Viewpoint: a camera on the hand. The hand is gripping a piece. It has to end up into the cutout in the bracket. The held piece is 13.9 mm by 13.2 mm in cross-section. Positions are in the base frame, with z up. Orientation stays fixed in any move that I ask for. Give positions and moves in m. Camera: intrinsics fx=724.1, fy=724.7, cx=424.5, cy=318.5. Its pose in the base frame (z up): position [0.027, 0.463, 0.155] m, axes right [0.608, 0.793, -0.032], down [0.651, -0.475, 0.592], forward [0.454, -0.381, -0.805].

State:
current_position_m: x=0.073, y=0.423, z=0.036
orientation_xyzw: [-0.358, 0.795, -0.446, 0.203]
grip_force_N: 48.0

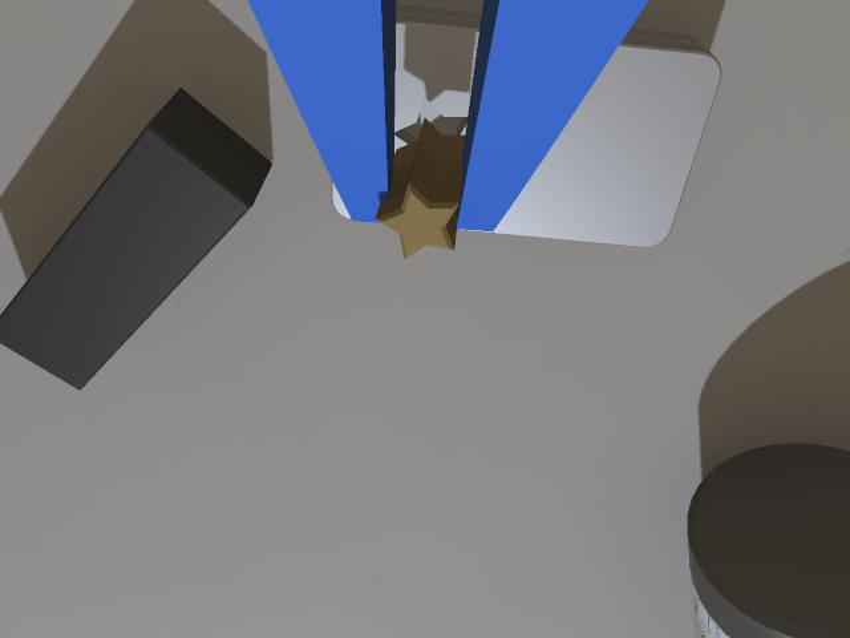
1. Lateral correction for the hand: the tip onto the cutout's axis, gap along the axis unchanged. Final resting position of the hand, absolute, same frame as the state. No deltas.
x=0.074, y=0.422, z=0.036
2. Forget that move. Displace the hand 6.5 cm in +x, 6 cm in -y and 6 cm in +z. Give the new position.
x=0.138, y=0.363, z=0.096
